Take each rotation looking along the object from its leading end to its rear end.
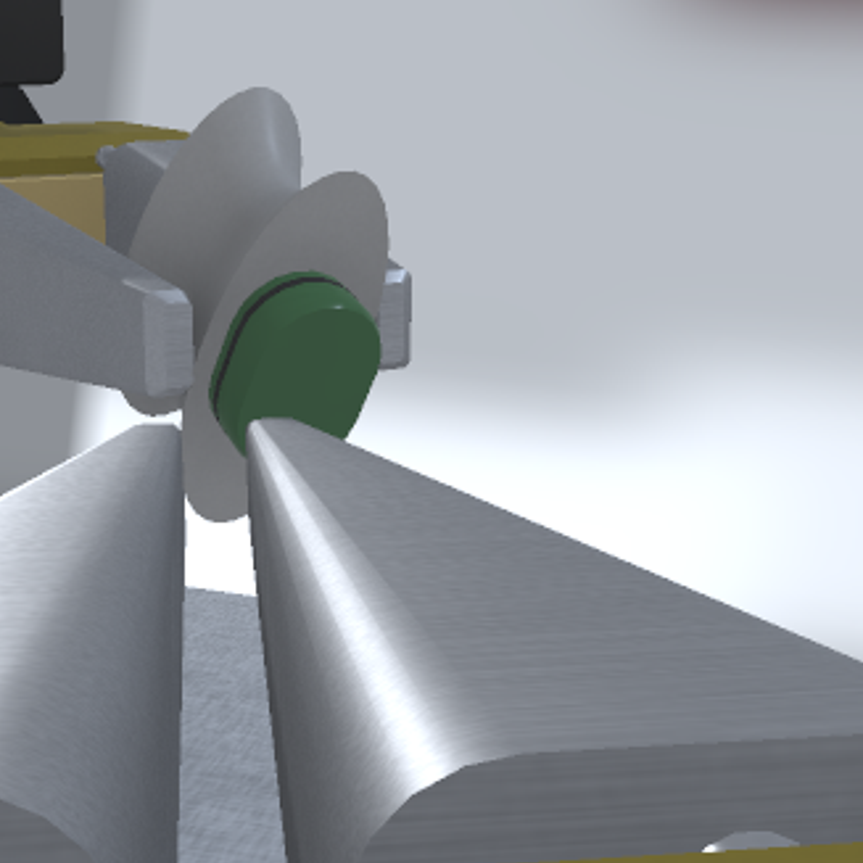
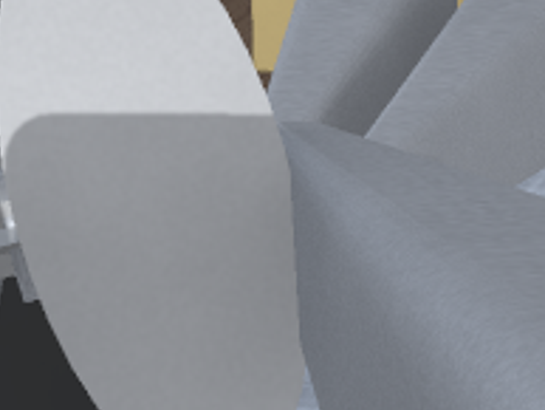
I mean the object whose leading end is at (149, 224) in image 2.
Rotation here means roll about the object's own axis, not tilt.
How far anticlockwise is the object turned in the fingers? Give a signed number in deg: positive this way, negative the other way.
-12.9
